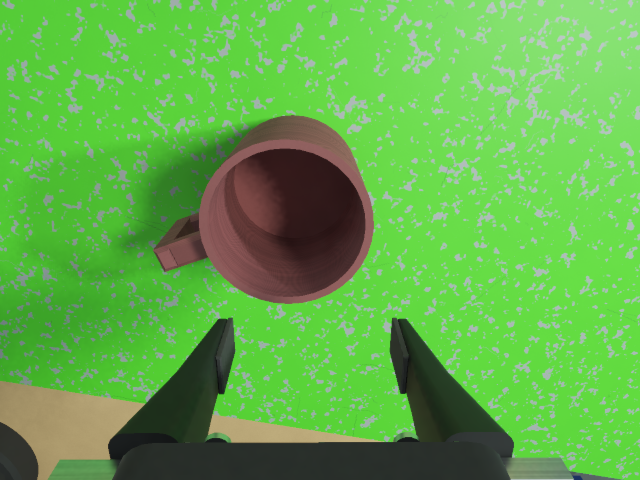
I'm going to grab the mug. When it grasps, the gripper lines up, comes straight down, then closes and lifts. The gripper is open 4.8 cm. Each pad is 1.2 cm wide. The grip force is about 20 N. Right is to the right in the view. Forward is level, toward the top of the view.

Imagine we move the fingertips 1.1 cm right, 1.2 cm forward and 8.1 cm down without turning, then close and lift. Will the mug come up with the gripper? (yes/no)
yes

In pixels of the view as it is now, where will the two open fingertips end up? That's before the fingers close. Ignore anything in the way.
(284, 212) and (389, 212)

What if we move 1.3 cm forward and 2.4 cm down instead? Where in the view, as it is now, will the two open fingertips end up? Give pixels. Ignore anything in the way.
(242, 262) and (381, 263)

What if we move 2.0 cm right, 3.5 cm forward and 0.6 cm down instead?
(298, 218) and (461, 218)
